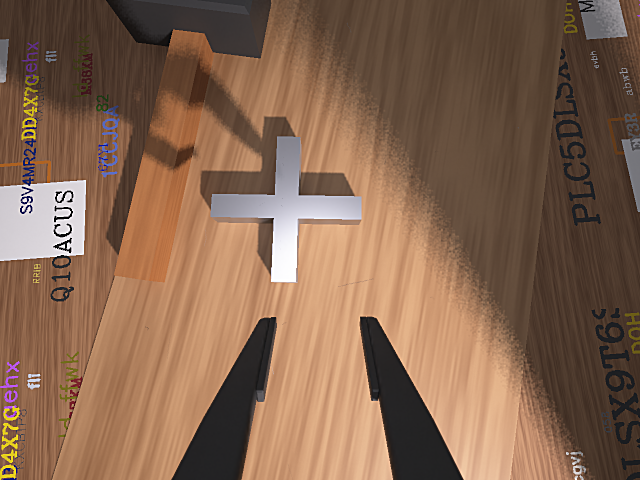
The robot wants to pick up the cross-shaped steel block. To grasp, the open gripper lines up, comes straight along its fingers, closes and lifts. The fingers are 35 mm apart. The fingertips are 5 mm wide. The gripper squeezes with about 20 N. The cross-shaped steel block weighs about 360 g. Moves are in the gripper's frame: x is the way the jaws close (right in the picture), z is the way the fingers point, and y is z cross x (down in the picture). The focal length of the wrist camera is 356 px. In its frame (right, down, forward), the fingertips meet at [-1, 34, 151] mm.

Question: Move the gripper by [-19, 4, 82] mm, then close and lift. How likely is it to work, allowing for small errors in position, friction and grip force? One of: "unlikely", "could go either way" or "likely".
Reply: could go either way
